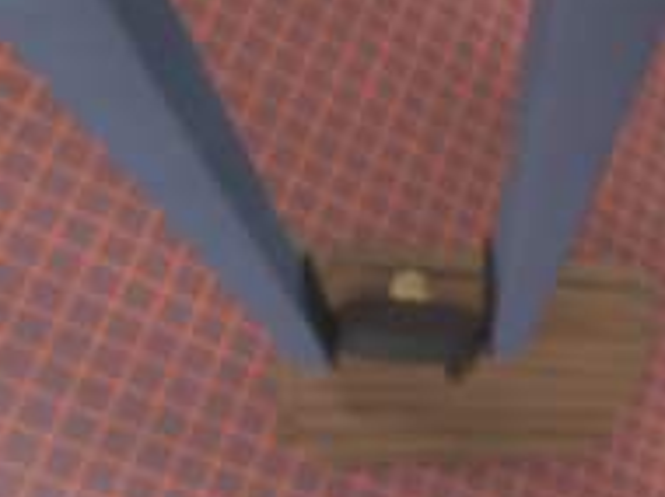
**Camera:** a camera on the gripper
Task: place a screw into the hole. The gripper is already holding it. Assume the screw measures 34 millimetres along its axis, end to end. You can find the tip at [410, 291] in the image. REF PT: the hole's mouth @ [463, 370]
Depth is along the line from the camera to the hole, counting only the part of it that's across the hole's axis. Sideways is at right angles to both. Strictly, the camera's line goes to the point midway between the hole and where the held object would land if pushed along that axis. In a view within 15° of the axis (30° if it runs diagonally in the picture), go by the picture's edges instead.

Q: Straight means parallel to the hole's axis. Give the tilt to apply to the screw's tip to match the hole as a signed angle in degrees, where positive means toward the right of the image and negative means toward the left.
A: -10°
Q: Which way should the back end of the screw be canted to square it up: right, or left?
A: It should be canted right.
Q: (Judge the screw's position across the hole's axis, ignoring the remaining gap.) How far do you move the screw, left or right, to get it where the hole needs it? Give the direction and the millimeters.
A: 2 mm right
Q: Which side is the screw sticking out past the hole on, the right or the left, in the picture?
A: left
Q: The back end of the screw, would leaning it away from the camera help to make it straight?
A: Yes
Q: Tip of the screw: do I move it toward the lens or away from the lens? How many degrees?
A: Toward the lens, 18°
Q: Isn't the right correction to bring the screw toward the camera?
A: No
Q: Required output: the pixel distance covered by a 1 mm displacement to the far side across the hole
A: 2.8
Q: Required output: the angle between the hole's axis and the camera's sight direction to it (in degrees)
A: 40°
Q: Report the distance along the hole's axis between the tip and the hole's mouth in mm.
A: 11 mm
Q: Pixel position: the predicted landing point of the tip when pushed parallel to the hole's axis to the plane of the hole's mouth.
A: [397, 269]
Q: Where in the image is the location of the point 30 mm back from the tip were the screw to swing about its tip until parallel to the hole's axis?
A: [451, 363]
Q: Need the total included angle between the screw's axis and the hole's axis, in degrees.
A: 20°
